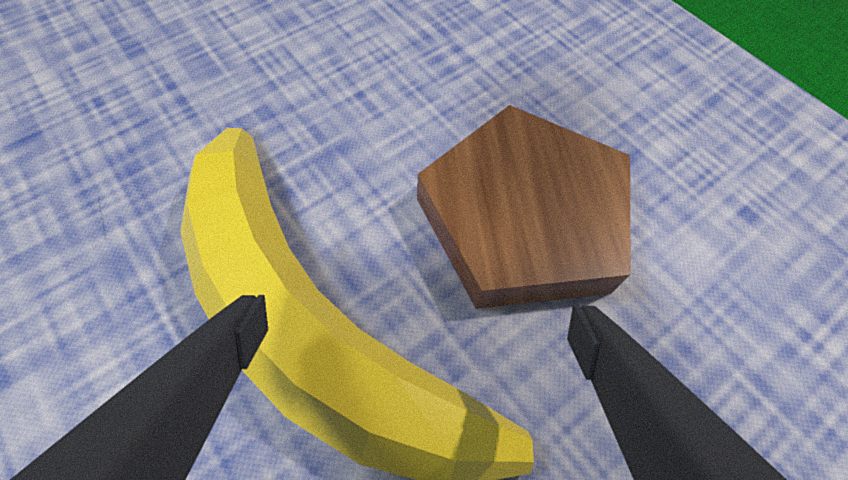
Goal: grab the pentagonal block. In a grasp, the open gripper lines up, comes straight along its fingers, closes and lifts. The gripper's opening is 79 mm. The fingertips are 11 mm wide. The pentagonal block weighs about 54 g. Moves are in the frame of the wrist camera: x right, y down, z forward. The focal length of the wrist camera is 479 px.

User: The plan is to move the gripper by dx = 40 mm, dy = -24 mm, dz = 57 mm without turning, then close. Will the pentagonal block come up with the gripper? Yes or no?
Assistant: Yes
